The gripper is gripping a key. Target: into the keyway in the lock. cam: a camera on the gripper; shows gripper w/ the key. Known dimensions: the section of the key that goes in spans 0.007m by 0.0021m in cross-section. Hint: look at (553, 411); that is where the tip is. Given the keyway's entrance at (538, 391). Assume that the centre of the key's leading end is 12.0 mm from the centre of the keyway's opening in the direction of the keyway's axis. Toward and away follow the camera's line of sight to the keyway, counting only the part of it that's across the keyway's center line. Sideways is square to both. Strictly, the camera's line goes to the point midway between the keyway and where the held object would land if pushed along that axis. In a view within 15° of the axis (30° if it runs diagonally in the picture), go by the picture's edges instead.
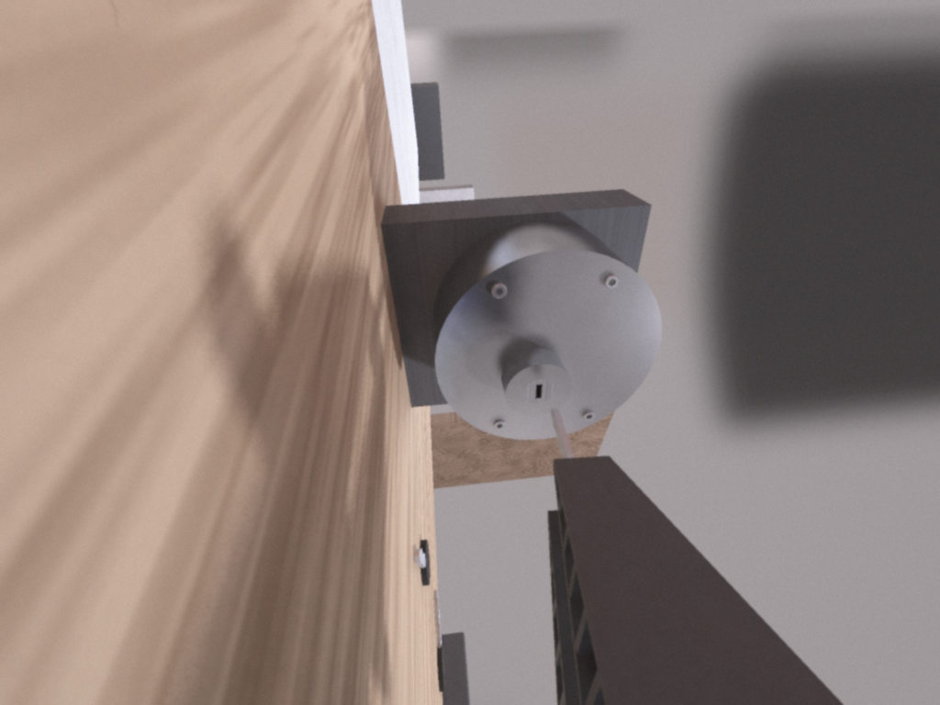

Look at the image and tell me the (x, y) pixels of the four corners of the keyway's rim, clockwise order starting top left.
(536, 384), (542, 383), (541, 398), (535, 398)
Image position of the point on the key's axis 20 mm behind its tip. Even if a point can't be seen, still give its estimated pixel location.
(565, 450)
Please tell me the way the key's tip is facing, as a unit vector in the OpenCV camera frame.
[-0.04, -0.57, 0.82]
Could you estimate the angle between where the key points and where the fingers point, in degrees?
0°
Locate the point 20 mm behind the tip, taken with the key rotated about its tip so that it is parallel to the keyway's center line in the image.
(569, 450)
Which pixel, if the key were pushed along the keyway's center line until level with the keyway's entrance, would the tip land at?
(545, 391)
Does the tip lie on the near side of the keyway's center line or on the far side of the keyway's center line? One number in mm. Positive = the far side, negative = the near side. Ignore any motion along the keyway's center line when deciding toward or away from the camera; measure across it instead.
+1
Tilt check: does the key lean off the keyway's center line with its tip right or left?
right
